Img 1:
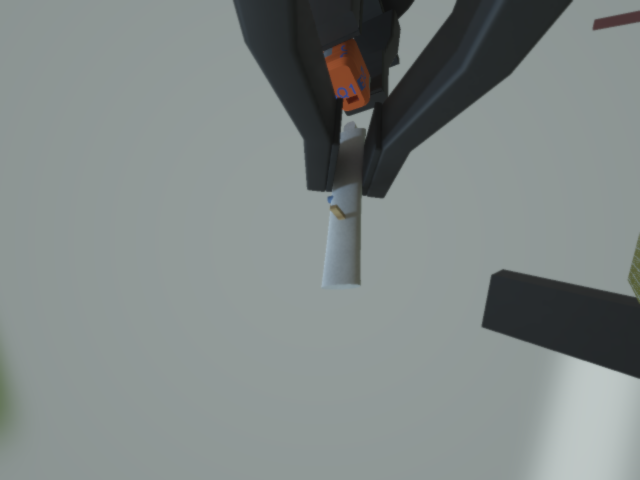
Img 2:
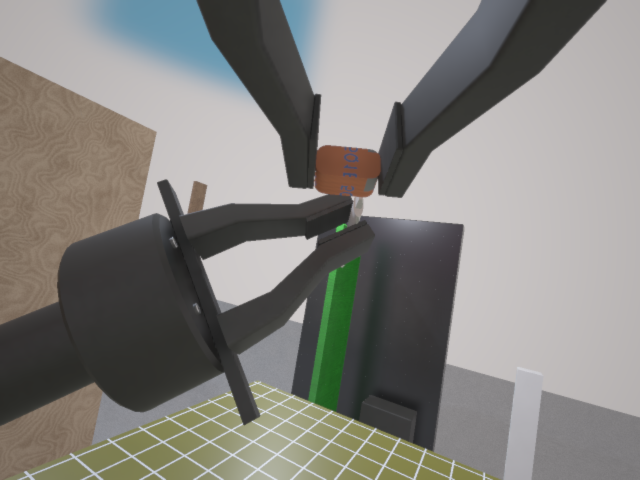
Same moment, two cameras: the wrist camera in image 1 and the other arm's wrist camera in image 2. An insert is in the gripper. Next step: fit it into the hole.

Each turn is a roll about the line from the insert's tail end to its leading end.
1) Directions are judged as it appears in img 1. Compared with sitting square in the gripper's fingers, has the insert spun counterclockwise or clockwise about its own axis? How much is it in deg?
31° counterclockwise

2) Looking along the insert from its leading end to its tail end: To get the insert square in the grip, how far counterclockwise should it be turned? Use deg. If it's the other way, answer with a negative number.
31
